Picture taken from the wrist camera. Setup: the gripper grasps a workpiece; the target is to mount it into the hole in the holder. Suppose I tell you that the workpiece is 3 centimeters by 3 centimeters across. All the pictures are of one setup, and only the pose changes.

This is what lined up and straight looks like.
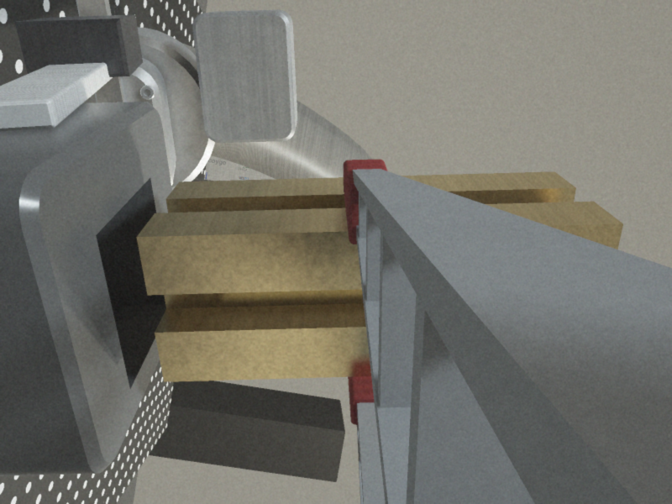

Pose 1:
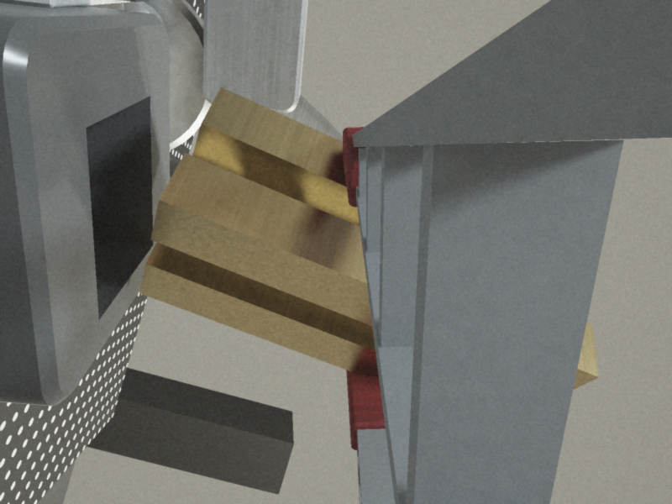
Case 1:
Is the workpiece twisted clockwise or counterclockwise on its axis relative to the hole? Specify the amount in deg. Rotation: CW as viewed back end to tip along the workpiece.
Counterclockwise, 29°
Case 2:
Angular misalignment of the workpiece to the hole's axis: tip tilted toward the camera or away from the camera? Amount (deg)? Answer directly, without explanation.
Toward, 6°
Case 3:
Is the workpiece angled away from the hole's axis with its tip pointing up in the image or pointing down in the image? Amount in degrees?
Up, 17°
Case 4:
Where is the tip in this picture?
[179, 192]
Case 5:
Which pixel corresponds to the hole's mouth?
[126, 198]
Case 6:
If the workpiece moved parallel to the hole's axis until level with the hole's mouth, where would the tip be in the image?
[136, 187]

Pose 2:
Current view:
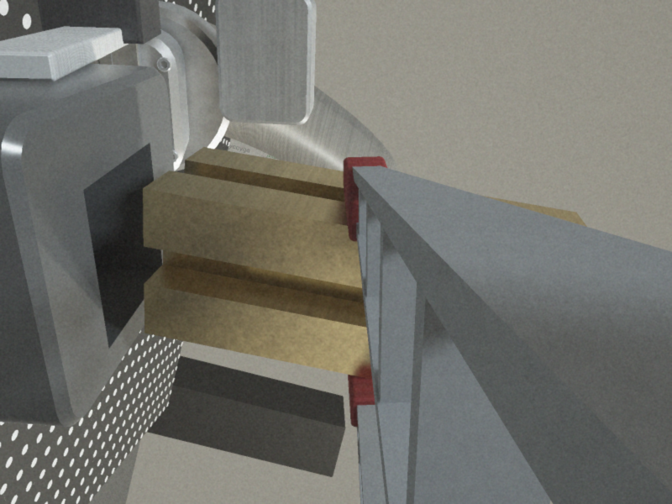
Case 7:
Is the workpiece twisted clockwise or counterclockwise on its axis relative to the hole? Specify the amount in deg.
0°
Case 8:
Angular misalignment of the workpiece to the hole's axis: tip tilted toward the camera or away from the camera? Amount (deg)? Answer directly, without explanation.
Away, 3°
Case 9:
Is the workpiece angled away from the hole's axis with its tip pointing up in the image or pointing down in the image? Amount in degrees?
Up, 7°
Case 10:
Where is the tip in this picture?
[176, 234]
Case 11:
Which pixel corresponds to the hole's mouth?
[130, 238]
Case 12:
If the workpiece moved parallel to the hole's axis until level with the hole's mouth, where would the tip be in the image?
[136, 231]

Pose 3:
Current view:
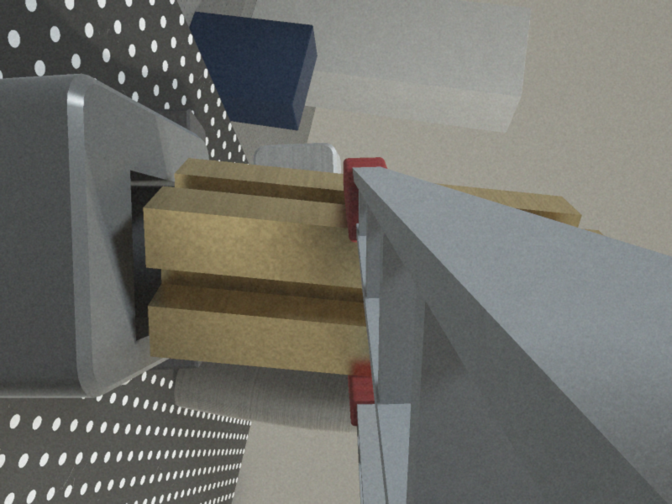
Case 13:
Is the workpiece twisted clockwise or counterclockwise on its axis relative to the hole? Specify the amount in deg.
Counterclockwise, 24°
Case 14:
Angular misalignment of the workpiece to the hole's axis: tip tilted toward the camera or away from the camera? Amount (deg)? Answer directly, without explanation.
Toward, 8°
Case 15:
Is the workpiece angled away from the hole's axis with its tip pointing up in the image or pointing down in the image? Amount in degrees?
Up, 7°
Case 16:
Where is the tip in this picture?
[170, 250]
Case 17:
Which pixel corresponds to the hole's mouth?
[167, 253]
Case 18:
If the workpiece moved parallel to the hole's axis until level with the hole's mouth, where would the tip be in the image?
[153, 251]

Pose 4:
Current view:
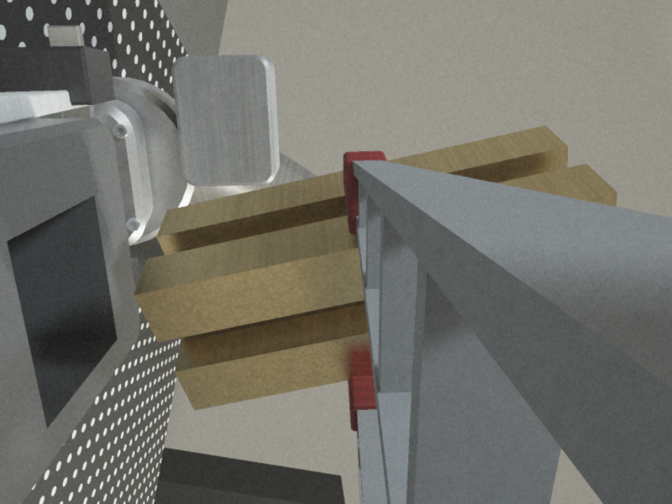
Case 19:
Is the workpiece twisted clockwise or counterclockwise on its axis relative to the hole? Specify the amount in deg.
Counterclockwise, 16°
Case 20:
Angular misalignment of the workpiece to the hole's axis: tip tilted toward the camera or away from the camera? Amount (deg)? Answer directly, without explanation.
Away, 5°
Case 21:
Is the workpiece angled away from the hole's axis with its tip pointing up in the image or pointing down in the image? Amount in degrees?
Down, 10°
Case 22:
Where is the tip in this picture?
[180, 306]
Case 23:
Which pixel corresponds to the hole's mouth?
[73, 300]
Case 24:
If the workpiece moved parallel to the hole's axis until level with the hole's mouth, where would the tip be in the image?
[106, 308]

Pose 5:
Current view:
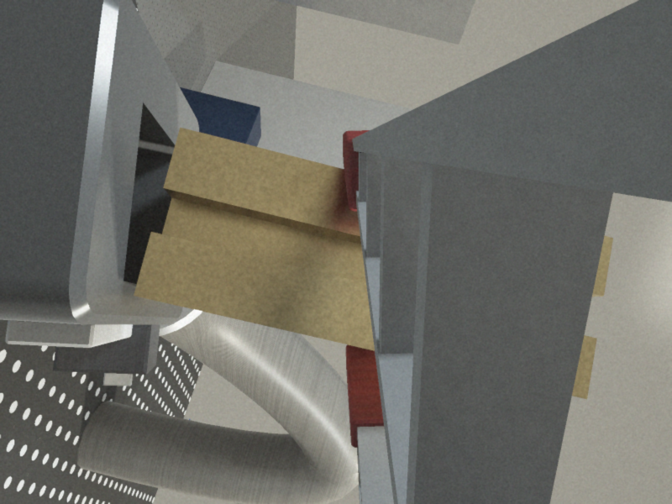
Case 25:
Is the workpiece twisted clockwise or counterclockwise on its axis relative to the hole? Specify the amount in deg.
Counterclockwise, 1°
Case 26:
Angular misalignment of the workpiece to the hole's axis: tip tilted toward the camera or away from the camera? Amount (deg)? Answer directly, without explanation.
Toward, 3°
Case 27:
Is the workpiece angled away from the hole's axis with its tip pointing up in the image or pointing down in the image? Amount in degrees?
Up, 10°
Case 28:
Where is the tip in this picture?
[172, 223]
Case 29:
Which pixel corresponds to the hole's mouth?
[158, 208]
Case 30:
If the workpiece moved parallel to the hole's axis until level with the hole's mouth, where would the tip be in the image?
[153, 222]

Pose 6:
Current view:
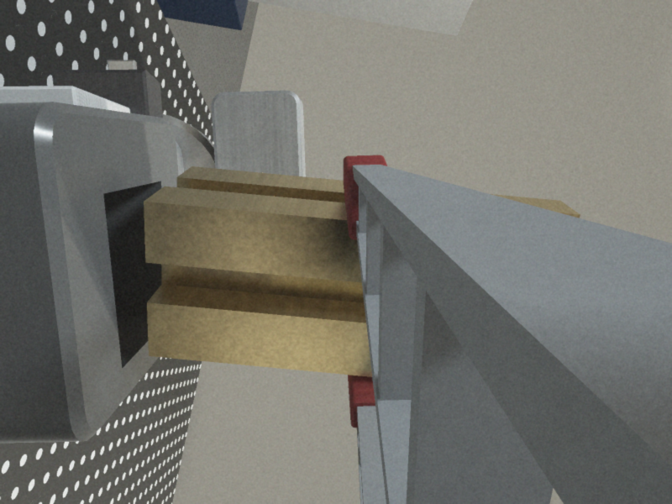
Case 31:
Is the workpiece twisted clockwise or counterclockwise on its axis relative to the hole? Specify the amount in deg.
Counterclockwise, 9°
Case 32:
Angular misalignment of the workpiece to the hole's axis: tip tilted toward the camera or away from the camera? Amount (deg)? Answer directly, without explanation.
Toward, 1°
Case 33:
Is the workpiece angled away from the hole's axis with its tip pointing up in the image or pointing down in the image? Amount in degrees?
Up, 7°
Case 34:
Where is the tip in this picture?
[171, 253]
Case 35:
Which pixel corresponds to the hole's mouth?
[143, 264]
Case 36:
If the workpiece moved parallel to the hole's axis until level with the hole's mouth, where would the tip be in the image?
[142, 254]

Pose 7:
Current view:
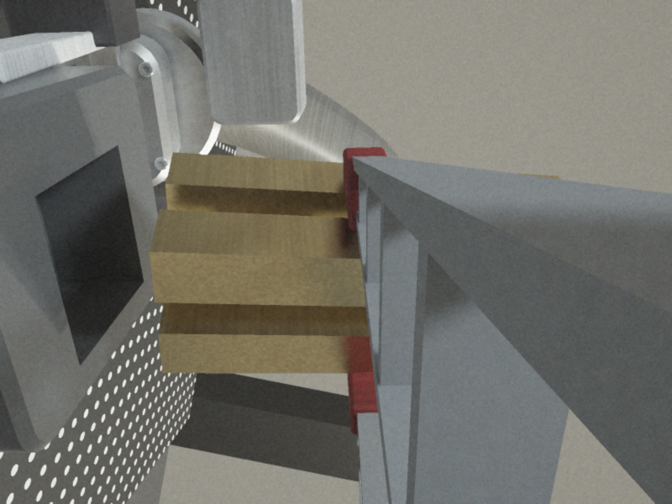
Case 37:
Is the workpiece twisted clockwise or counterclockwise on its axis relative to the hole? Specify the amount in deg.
Counterclockwise, 15°
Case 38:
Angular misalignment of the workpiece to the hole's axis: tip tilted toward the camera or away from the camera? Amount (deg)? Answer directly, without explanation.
Toward, 12°
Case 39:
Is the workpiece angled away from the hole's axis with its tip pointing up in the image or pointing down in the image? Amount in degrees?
Up, 2°
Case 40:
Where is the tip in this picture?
[167, 260]
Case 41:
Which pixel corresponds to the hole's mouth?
[100, 247]
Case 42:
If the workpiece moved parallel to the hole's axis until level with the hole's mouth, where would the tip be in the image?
[102, 260]
